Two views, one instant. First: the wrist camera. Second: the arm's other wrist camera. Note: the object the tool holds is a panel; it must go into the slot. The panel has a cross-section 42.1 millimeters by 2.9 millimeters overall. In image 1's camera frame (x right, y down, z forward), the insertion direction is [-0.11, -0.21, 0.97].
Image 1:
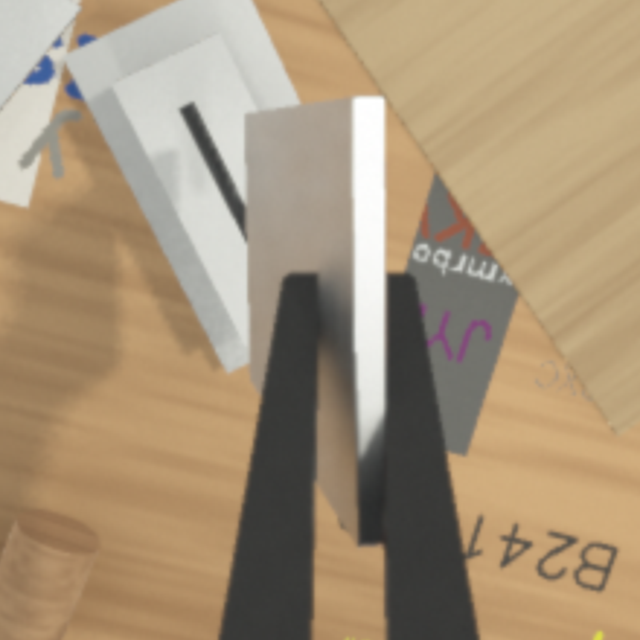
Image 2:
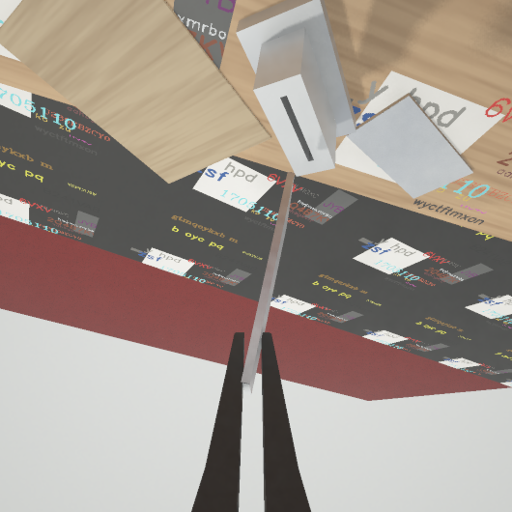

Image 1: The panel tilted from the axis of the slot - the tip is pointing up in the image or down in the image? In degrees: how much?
5° down
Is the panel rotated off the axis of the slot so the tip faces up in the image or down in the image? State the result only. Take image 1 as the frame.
Down
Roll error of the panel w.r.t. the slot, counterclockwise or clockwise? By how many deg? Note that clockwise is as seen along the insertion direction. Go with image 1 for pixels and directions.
25° clockwise
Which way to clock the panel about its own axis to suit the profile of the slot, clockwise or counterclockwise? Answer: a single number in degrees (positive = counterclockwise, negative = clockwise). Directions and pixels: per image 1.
25
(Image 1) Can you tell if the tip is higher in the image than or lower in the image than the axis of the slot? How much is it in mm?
0.6 mm lower
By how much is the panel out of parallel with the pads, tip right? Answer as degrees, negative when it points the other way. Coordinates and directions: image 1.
-12
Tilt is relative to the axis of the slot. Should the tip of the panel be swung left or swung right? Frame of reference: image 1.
It should be swung right.
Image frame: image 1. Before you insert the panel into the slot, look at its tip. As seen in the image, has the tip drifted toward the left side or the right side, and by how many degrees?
The left side, 5 degrees
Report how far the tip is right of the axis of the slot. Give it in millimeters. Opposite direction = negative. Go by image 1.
2.1
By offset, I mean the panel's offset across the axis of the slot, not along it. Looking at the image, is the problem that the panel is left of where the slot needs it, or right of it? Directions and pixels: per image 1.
It's right of it.
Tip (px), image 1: (255, 247)
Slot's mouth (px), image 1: (235, 204)
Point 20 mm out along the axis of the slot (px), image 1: (238, 220)
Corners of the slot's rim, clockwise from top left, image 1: (178, 108), (193, 101), (291, 297), (276, 304)
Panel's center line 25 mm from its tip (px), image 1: (279, 264)
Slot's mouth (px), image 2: (298, 131)
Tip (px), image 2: (287, 201)
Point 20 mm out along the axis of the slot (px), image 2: (295, 161)
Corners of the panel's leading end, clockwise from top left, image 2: (287, 171), (294, 172), (286, 225), (281, 224)
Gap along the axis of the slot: 44.7 mm
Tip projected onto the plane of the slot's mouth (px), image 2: (294, 130)
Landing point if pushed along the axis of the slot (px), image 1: (246, 207)
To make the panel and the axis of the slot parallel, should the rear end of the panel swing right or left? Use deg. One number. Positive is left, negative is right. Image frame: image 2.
-5
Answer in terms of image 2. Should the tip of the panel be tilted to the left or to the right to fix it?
The tip should be tilted to the left.
